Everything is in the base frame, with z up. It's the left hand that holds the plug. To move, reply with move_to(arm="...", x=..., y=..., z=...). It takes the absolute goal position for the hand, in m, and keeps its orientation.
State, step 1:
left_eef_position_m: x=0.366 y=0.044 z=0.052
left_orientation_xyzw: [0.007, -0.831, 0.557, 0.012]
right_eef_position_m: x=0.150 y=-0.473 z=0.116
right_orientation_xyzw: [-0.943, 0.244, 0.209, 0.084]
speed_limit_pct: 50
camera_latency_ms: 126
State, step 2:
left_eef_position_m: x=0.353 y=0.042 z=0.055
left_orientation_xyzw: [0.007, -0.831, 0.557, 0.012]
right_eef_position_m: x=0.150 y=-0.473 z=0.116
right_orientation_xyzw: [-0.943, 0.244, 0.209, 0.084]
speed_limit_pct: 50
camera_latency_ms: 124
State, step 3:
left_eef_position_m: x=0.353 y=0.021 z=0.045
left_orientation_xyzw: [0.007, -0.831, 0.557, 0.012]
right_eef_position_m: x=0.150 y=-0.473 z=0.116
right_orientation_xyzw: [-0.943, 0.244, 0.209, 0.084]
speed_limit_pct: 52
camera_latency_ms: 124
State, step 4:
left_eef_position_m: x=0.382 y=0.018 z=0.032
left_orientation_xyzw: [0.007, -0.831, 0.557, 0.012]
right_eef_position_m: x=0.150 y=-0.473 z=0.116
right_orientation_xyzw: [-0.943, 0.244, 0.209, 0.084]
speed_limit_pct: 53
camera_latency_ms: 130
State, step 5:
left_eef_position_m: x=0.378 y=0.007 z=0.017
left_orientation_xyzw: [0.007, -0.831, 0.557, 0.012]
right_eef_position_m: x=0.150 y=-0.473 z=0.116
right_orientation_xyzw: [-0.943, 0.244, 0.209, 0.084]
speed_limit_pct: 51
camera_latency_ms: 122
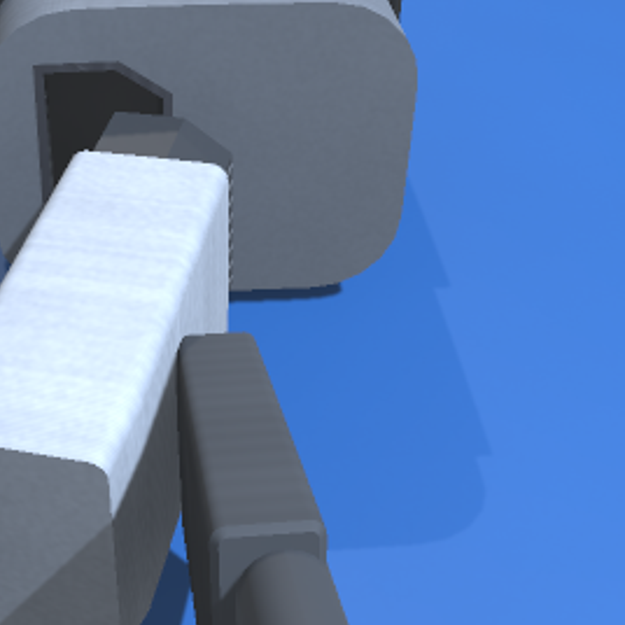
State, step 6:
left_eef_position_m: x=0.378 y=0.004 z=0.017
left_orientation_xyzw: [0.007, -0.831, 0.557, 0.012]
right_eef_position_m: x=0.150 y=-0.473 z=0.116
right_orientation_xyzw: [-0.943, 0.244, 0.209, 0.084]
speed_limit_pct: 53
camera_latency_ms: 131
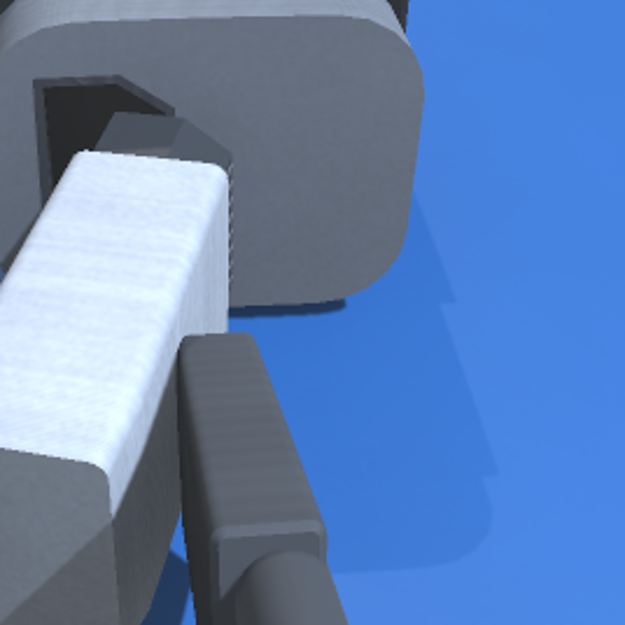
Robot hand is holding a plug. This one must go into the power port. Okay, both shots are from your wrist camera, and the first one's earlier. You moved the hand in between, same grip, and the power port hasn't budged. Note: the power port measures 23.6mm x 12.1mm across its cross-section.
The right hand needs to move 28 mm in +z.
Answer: move_to(arm="right", x=0.150, y=-0.473, z=0.144)
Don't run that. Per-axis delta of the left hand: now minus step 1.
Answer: x=0.012 y=-0.040 z=-0.035
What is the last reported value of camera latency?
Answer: 131 ms
